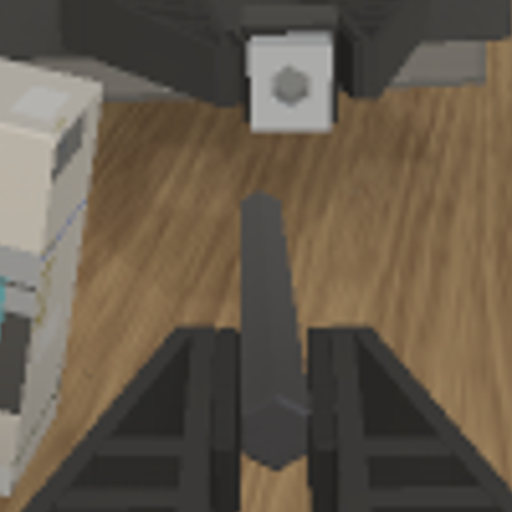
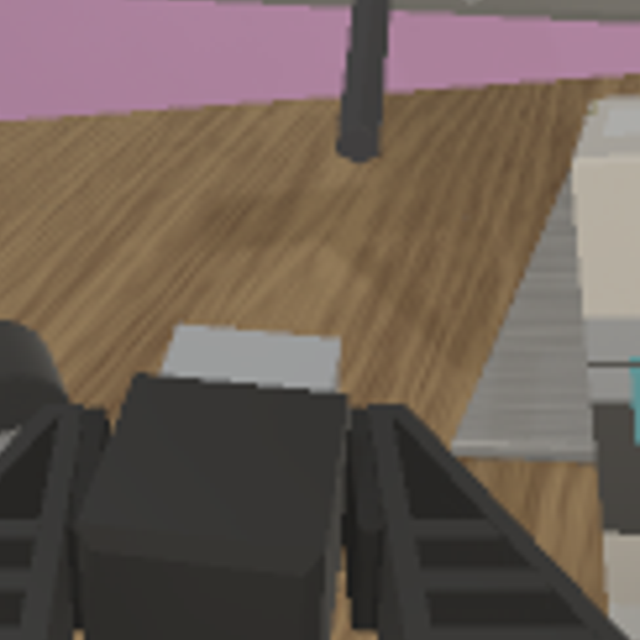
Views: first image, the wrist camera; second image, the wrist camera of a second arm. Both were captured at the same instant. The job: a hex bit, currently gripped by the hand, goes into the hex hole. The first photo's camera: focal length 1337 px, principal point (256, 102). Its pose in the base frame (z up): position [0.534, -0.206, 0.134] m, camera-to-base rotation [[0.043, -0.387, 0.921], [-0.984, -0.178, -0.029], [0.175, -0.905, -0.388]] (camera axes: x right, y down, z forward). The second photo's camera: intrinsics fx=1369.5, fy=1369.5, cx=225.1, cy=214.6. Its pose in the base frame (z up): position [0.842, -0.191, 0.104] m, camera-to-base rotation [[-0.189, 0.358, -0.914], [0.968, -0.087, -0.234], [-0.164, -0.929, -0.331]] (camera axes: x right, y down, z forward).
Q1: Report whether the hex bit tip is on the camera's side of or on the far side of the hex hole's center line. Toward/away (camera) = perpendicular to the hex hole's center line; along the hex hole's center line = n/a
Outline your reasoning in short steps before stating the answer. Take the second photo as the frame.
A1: The second photo: tip at (358, 146), hex hole at (257, 403)
The first photo: tip at (260, 212), hex hole at (290, 88)
Let g be the gap along the axis, d the offset away from the second photo's camera, and s the offset to the right in the second photo
s ≈ 4.4 mm
In the second photo it looks 32.8 mm out along the axis: 0.61 g - 0.79 d + 0.02 s = 32.8
In the first photo it looks 15.7 mm out along the axis: 0.26 g + 0.96 d + 0.13 s = 15.7
Solving: g = 54.8 mm, d = 0.9 mm
=> Far side
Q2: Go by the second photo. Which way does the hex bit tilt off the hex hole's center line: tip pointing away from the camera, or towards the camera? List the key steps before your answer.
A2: Tip at (358, 146)
30 mm back along its center line: (370, 26)
If it were straight, that would be at (375, 53)
The difference has a component of 25.9 px towards the camera
At about 6.77 px/mm, that's 25.9 / 6.77 = 3.8 mm
Its back end leans asin(3.8 / 30) = 7° that way, so its tip points away from the camera
=> Away
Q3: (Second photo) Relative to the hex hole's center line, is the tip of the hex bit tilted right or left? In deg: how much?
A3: 3° right
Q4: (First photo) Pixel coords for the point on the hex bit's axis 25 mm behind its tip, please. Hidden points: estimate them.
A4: (263, 261)
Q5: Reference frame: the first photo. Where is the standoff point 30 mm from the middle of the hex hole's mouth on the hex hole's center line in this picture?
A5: (291, 141)
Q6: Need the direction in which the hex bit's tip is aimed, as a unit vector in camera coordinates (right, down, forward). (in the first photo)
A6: [-0.01, -0.13, 0.99]
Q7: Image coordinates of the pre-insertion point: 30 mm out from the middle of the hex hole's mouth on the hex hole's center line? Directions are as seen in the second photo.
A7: (299, 232)
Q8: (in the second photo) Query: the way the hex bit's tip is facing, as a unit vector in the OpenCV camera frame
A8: [-0.13, 0.59, -0.80]
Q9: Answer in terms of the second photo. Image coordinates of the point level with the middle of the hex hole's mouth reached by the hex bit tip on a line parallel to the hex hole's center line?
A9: (305, 424)
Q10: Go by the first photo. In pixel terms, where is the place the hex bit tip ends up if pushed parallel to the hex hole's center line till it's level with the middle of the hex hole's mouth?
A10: (265, 98)
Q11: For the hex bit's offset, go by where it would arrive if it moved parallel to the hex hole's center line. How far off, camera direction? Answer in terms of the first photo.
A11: 1.8 mm too far from the camera.
